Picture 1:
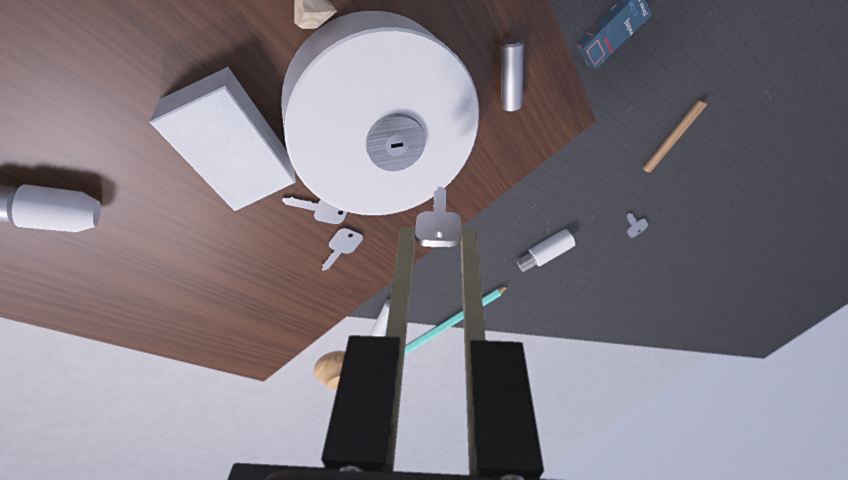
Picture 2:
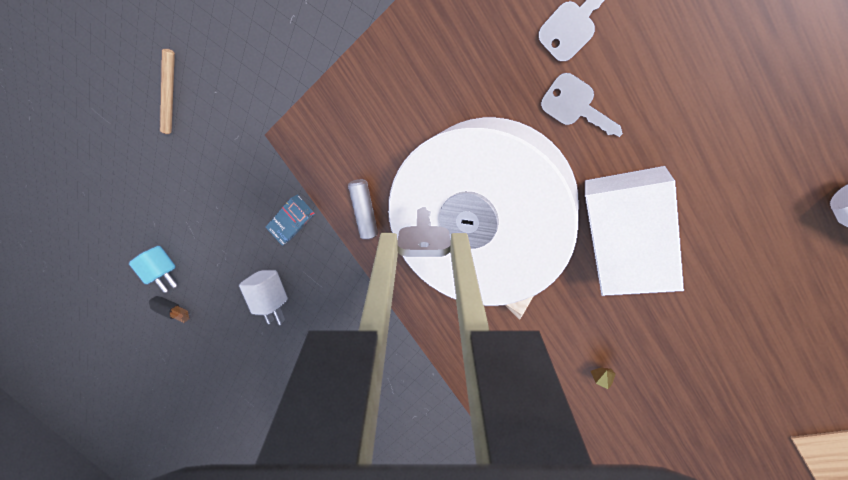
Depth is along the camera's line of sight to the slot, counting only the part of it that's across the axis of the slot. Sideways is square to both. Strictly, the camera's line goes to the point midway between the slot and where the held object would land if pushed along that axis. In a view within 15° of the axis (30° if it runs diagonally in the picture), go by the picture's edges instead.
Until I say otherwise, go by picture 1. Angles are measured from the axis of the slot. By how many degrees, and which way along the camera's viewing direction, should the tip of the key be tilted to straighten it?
10° toward the camera
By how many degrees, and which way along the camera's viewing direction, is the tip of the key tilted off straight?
10° away from the camera
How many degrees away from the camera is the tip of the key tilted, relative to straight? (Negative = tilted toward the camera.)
10°
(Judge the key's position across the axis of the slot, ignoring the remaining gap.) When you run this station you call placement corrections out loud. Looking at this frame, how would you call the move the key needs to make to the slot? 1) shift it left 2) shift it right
1
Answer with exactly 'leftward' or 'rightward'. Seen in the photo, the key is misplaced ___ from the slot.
rightward
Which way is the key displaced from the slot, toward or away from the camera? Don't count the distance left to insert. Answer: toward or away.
away
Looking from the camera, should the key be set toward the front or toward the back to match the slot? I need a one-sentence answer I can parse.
It should be set toward the front.
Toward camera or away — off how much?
19.2 mm away from the camera.
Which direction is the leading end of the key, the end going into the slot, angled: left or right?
right
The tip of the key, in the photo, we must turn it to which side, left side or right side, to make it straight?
left
